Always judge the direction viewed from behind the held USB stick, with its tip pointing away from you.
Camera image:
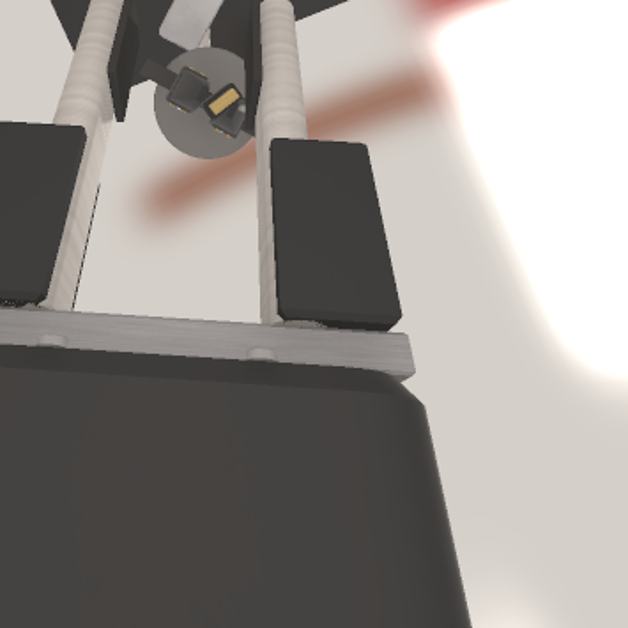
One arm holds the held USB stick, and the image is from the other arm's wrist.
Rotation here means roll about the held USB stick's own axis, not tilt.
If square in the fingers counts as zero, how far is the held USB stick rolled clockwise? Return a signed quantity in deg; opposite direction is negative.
-25
